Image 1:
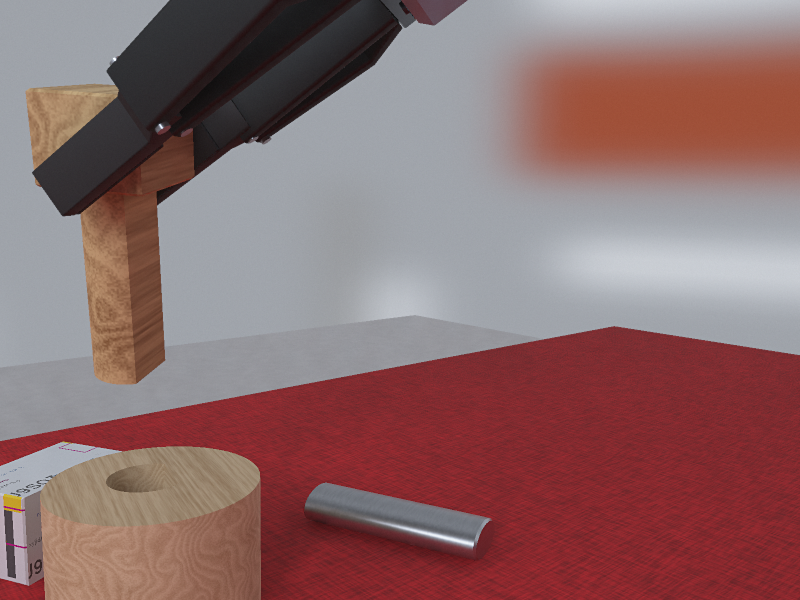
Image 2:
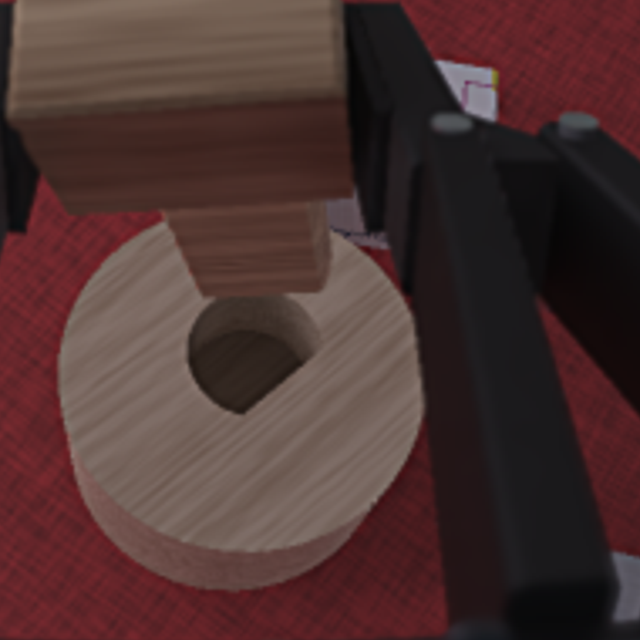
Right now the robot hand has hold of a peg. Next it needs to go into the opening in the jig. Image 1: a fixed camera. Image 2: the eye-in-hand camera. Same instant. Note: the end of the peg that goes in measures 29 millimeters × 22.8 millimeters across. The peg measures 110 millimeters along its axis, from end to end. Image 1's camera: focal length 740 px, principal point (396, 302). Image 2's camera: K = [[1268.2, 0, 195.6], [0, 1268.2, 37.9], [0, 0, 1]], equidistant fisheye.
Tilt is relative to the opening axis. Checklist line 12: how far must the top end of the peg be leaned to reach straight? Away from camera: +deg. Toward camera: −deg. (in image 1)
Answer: 11°

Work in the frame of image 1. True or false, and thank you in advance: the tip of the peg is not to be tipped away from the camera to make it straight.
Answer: True

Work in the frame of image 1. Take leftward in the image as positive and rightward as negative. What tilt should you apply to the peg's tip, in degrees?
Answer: 2°

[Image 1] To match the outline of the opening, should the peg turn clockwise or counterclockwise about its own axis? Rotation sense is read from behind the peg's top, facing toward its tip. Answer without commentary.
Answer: Counterclockwise

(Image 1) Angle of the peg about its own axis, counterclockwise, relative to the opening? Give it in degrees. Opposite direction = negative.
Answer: -41

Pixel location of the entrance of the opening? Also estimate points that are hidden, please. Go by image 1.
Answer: (147, 477)

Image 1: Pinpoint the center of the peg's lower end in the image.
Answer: (132, 369)

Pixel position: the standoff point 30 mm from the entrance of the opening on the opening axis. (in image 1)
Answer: (145, 407)

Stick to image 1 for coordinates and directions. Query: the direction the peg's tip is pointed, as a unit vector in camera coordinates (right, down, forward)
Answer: [-0.05, 0.94, 0.33]

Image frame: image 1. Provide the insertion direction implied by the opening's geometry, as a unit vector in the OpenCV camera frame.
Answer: [-0.02, 0.99, 0.14]

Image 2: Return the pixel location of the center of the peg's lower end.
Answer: (261, 256)

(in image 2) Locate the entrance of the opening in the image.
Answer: (255, 351)

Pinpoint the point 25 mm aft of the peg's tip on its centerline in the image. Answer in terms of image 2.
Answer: (247, 211)

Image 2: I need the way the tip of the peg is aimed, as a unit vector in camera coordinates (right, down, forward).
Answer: [0.15, 0.49, 0.86]

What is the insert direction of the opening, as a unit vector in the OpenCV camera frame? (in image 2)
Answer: [-0.04, 0.56, 0.83]

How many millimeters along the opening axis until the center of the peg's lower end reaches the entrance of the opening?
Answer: 46.7 mm

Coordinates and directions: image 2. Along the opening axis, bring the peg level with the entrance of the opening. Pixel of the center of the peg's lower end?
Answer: (244, 336)

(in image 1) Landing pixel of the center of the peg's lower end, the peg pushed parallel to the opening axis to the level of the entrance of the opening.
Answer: (135, 478)

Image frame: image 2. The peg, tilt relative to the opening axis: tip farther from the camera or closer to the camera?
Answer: Farther

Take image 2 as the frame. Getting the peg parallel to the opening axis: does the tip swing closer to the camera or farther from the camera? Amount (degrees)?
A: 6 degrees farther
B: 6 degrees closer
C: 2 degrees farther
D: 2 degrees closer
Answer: B

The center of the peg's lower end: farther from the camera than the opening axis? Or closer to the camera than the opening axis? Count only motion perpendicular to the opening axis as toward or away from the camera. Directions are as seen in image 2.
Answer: Farther
